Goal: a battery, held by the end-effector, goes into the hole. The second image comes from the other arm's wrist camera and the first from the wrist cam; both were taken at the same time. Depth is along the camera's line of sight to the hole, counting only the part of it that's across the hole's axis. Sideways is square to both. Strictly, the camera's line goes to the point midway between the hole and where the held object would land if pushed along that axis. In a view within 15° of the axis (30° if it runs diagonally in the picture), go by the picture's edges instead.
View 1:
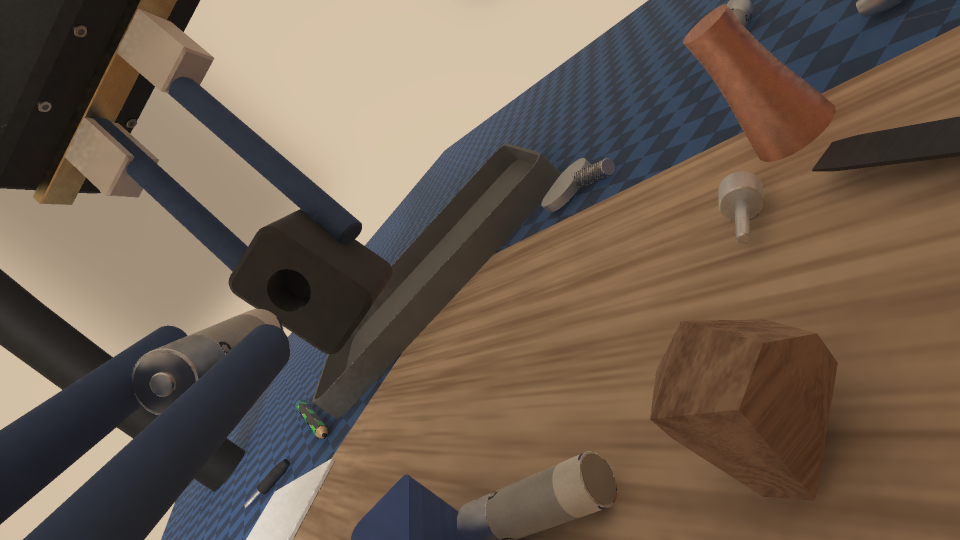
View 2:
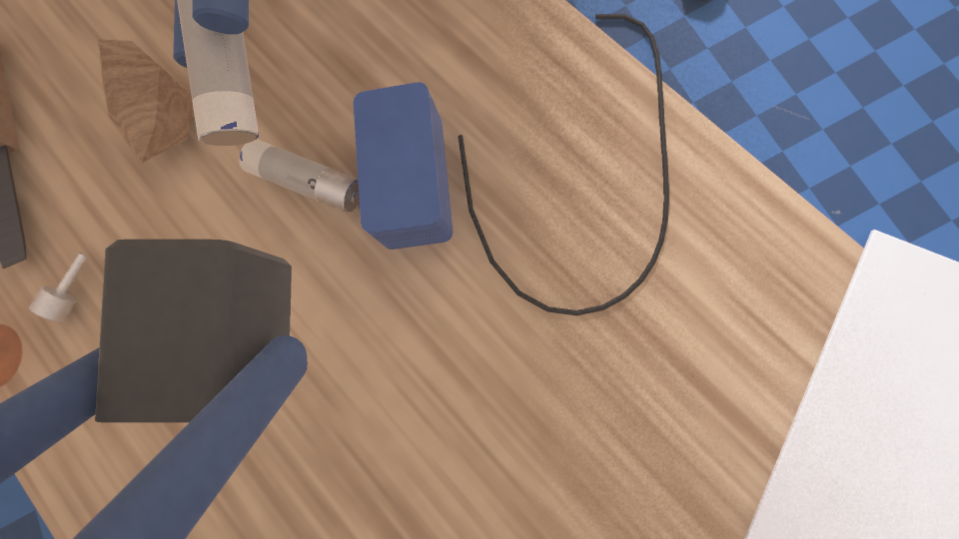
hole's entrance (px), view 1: [288, 290]
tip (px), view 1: [259, 333]
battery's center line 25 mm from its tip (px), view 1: [220, 353]
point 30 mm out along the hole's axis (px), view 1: [251, 322]
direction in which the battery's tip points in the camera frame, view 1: [0.01, -0.10, 1.00]
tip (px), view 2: [229, 138]
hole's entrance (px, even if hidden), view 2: [209, 249]
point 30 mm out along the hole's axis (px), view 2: [214, 128]
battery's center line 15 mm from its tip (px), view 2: [220, 80]
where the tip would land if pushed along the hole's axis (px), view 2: [224, 251]
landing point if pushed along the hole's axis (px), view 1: [294, 301]
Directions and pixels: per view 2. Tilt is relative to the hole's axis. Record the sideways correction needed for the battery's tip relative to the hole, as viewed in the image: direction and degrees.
Left, 10°
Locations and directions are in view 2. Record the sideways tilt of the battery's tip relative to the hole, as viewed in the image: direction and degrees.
Right, 10°
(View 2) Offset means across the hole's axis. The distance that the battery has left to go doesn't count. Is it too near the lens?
No
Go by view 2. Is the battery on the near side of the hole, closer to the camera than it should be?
No
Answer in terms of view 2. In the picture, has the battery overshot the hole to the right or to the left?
It has overshot to the right.
